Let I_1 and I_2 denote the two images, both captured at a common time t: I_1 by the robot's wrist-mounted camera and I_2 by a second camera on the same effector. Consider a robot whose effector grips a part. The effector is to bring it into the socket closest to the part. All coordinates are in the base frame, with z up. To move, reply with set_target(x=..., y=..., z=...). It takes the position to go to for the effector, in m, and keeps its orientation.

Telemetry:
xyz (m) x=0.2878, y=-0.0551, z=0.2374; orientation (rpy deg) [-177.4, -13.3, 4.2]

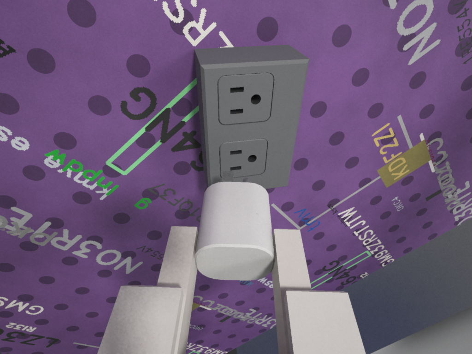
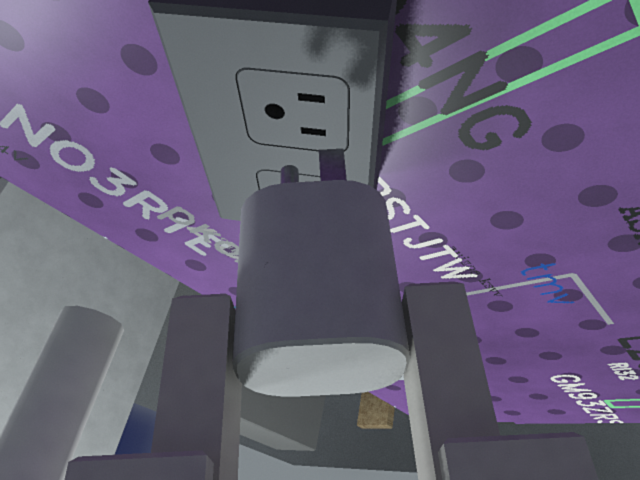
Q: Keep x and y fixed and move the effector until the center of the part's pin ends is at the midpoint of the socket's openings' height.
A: set_target(x=0.2878, y=-0.0551, z=0.2179)
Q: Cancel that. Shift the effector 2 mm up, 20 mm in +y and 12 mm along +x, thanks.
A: set_target(x=0.2998, y=-0.0351, z=0.2394)
